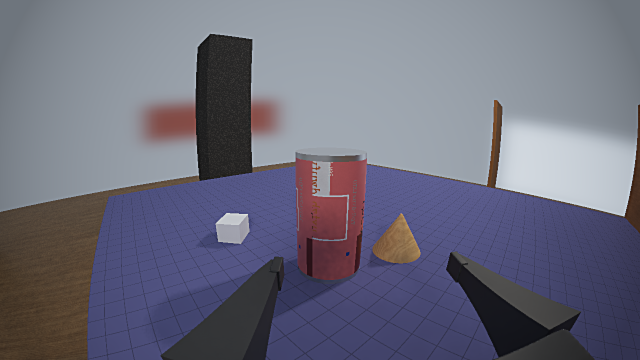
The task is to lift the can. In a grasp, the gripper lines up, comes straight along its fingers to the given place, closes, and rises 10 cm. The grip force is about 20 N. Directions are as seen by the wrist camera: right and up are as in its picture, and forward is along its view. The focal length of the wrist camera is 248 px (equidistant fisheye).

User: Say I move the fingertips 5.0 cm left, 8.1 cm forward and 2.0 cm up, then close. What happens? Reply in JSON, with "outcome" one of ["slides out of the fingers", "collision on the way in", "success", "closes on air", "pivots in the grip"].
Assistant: {"outcome": "collision on the way in"}

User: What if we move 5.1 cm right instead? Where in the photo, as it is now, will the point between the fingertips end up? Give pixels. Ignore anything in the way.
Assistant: [442, 260]

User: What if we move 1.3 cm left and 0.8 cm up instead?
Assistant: [350, 255]

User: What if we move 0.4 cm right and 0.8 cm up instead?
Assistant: [378, 255]

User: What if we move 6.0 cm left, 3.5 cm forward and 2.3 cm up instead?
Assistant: [283, 222]

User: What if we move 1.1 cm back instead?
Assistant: [374, 272]

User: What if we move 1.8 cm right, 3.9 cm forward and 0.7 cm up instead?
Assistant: [384, 241]

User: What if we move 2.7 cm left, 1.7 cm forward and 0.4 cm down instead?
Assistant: [327, 264]

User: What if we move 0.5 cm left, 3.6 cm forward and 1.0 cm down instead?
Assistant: [354, 263]
